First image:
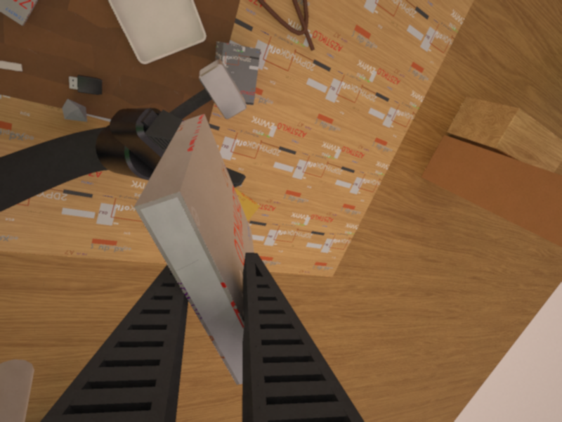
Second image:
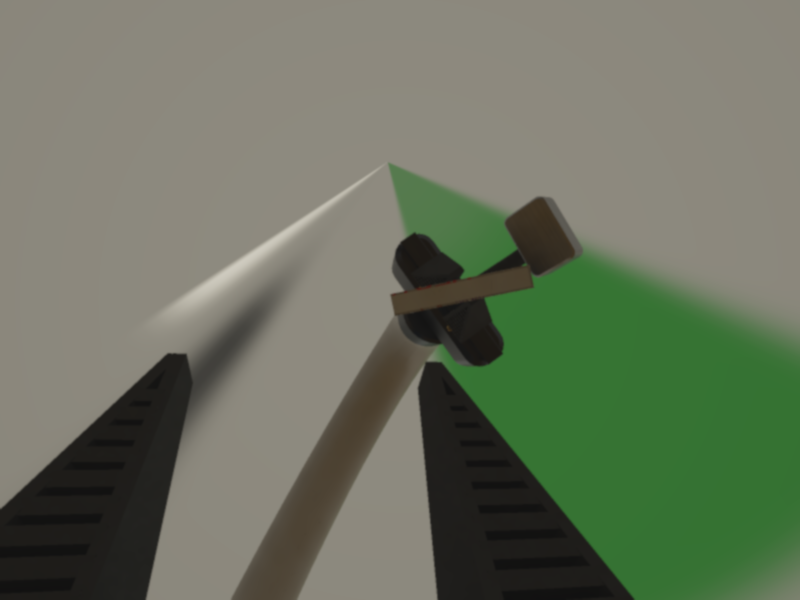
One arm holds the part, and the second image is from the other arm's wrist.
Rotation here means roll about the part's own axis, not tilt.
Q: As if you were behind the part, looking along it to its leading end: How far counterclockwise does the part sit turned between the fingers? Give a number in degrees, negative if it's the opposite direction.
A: 24
